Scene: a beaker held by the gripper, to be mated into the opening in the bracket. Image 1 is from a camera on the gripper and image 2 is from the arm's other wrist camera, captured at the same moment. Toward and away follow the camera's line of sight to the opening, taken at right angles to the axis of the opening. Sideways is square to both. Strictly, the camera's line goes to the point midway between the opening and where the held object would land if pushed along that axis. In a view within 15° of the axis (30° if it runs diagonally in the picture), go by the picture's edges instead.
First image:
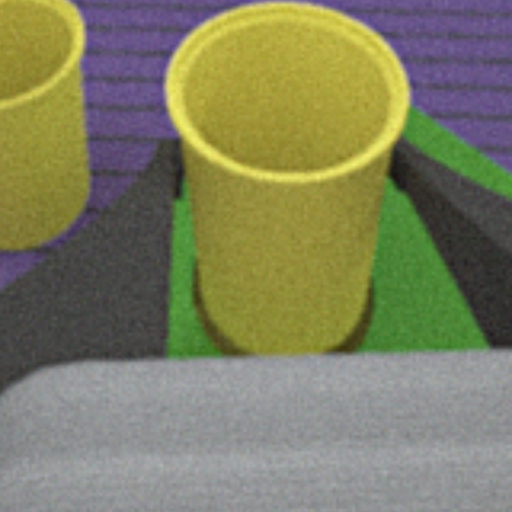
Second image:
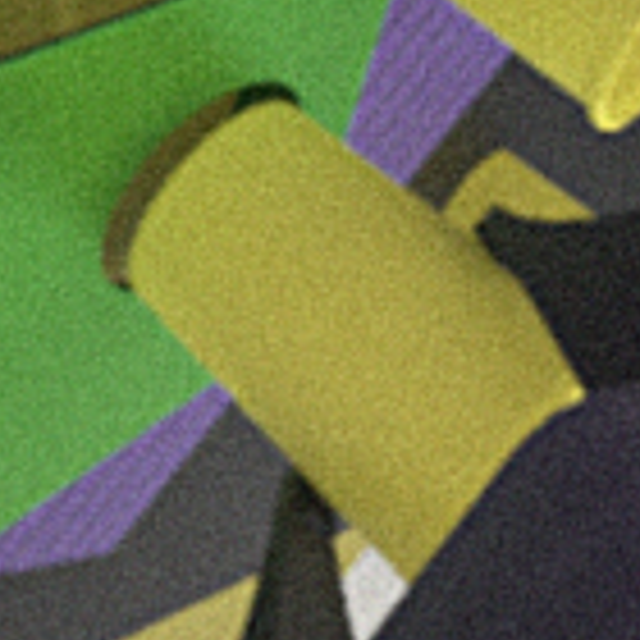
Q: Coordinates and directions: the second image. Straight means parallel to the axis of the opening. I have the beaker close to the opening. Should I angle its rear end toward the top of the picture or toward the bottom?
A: Bottom

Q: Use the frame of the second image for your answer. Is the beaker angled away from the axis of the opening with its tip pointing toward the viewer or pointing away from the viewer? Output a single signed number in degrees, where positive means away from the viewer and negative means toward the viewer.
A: -1
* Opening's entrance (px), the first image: (282, 283)
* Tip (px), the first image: (282, 272)
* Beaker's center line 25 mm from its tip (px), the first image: (283, 193)
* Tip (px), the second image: (222, 201)
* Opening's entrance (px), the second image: (207, 187)
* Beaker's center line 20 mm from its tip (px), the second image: (323, 291)
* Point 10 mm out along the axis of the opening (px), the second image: (253, 232)
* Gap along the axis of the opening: 3.0 mm
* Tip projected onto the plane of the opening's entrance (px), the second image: (209, 188)
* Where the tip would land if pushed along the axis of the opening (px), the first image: (281, 281)

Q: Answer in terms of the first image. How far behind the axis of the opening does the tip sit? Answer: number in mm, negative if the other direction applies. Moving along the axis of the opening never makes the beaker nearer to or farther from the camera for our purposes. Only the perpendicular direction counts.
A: 0.4

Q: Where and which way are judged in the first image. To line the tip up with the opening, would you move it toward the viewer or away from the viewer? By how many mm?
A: Toward, 0.4 mm
